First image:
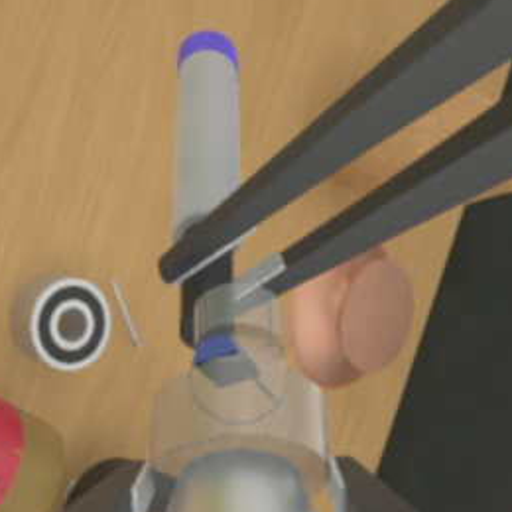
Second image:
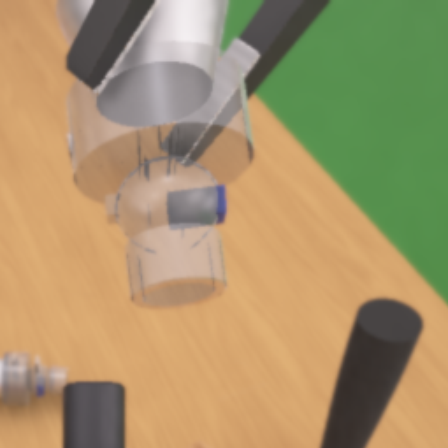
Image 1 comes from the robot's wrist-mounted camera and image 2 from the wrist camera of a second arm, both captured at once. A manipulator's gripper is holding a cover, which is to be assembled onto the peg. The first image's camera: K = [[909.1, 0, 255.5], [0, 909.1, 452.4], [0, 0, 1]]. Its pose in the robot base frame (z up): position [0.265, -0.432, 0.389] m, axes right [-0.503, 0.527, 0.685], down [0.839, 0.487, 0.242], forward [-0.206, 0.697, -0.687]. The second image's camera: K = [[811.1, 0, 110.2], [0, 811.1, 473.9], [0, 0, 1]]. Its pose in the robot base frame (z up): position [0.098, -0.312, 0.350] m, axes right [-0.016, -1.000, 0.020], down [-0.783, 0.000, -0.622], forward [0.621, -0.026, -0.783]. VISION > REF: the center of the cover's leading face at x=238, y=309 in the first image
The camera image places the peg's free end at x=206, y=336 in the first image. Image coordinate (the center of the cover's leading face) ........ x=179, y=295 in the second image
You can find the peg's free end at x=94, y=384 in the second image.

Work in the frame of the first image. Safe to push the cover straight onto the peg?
No. Swing the cover's rear end 8° toward the camera, pivoting on its leading end. Shift the cover 6.5 mm left and 21.4 mm away from the camera. Then slide it straight on.
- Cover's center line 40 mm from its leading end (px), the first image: x=240, y=501
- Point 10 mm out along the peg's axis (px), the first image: x=206, y=371
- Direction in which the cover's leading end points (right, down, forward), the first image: [-0.01, -0.88, 0.47]
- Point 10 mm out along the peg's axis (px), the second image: x=94, y=331
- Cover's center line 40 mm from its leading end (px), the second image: x=151, y=72
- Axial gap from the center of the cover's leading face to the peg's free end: 13.2 mm
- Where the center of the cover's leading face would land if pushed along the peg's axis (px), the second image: x=179, y=372
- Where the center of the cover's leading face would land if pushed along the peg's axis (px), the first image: x=237, y=261
